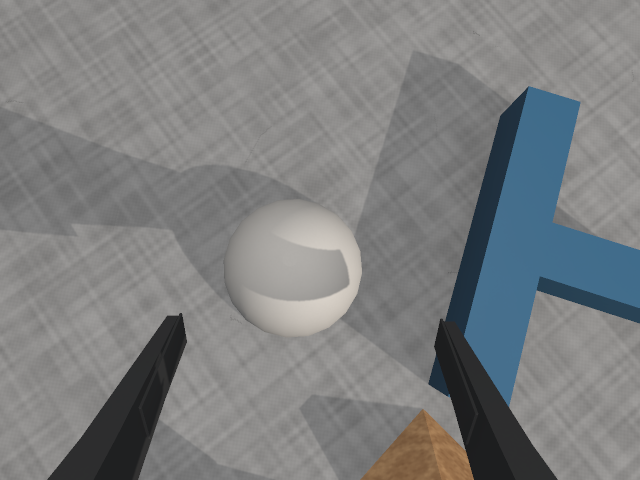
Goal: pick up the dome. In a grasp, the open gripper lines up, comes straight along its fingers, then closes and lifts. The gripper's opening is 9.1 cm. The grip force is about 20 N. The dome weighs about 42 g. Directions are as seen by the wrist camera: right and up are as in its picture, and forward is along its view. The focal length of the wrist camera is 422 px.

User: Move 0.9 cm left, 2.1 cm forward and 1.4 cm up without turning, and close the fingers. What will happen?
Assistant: It slips out of the fingers as they lift.

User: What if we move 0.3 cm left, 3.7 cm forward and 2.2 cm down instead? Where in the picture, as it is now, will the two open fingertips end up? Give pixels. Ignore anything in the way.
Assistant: [203, 359] and [406, 363]
